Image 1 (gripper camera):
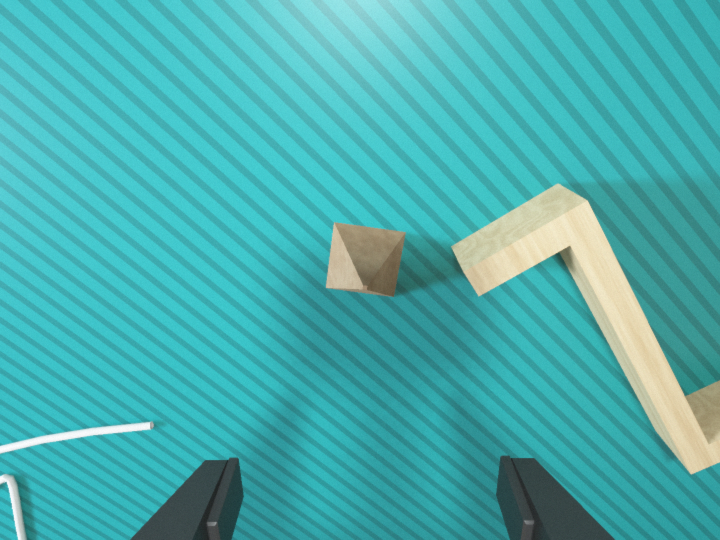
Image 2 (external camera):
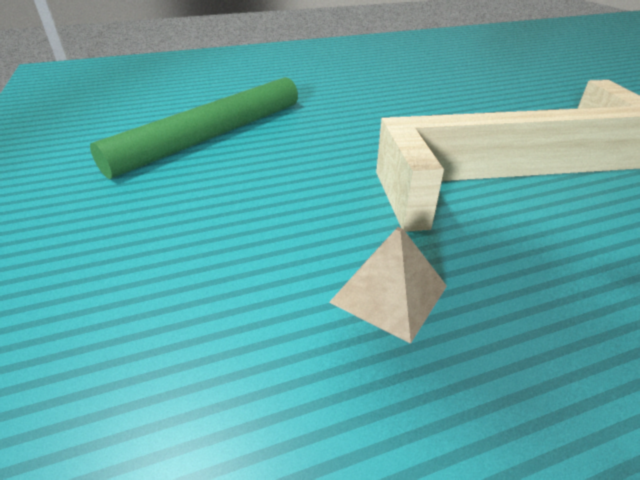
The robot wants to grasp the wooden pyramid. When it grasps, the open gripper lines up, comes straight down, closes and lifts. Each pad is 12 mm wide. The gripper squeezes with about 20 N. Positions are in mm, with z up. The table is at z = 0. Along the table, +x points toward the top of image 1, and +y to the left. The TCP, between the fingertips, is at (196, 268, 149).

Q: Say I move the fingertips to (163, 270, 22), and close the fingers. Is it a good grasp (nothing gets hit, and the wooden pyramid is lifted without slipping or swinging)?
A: No
